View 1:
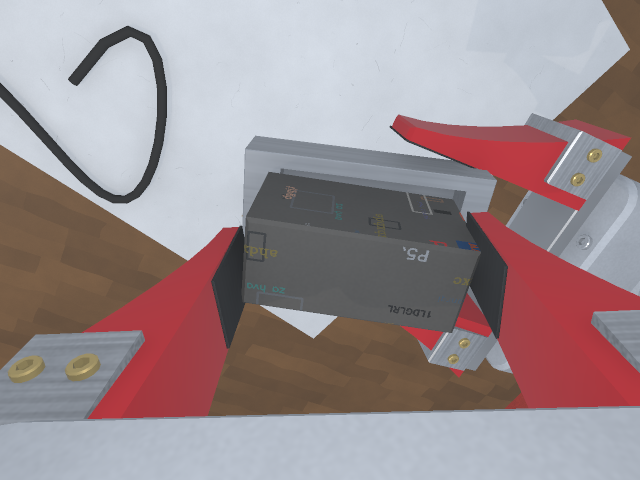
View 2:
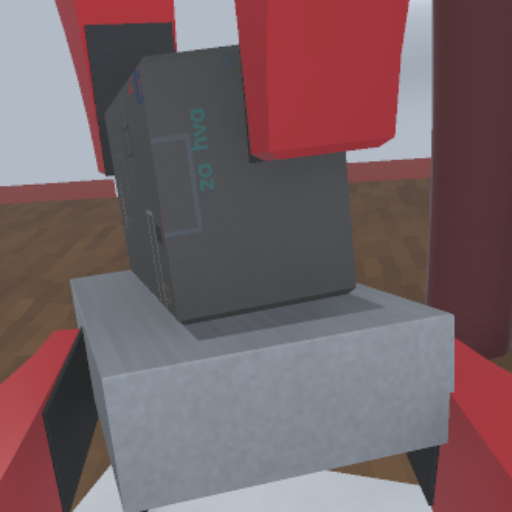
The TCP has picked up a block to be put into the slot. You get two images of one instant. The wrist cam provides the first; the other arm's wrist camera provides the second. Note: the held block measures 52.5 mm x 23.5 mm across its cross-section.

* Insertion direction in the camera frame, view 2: [0.12, 0.95, 0.28]
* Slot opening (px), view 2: (232, 288)
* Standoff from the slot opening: 0.7 mm
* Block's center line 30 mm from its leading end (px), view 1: (355, 277)
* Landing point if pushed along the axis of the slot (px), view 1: (353, 220)
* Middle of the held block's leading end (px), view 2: (219, 281)
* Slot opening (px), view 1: (366, 218)
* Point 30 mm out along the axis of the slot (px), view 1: (373, 271)
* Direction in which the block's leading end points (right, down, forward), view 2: [0.15, 0.95, 0.27]
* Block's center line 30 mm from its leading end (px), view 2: (193, 88)

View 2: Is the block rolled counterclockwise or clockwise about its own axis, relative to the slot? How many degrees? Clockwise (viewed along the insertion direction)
Clockwise, 1°

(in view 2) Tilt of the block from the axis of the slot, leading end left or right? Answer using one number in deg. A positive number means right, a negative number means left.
1

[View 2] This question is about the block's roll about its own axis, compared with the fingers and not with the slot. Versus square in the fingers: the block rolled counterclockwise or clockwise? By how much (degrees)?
Clockwise, 13°
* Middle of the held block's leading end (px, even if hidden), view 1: (353, 221)

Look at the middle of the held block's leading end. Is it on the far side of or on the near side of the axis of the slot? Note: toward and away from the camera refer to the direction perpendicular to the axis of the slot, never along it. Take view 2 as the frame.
Far side
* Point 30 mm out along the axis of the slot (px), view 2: (211, 88)
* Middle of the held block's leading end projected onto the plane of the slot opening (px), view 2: (220, 286)
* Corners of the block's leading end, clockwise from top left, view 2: (136, 273), (241, 255), (347, 294), (184, 325)

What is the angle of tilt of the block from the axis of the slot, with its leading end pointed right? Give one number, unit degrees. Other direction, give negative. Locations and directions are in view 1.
1
